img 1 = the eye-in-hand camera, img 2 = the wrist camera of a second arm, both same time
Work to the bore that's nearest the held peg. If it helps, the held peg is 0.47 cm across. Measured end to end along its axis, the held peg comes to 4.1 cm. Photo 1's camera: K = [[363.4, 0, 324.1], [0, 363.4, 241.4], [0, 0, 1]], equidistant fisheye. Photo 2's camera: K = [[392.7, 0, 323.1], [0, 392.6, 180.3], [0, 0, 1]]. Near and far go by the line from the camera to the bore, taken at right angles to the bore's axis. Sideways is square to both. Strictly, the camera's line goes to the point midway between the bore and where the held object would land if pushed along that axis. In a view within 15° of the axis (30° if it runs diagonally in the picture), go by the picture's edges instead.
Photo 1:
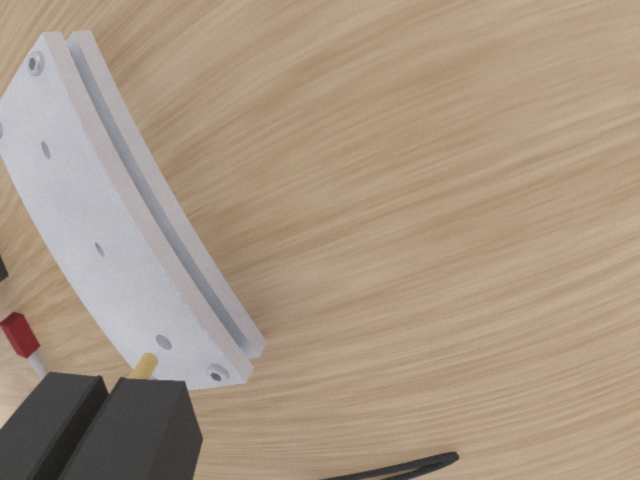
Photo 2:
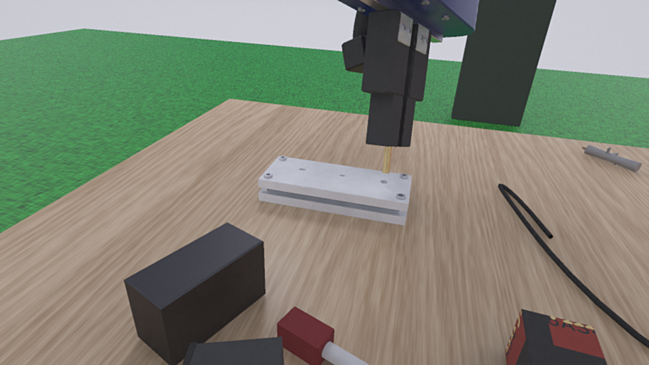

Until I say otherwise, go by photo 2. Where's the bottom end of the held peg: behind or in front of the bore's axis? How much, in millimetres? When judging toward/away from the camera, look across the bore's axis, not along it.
0 mm

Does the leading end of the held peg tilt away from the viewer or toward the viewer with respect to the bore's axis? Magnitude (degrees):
19.7° toward
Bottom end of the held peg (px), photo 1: (150, 359)
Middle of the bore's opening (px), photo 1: (163, 342)
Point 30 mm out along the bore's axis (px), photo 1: (99, 422)
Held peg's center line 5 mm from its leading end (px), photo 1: (143, 370)
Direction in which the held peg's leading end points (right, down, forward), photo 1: [-0.07, -0.27, 0.96]
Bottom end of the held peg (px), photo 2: (385, 173)
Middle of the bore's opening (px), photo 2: (384, 181)
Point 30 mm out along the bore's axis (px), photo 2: (389, 142)
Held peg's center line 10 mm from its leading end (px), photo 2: (387, 158)
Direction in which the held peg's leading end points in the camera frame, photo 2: [-0.09, 0.99, 0.14]
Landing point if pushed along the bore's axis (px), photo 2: (384, 182)
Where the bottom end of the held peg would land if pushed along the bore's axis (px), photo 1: (163, 343)
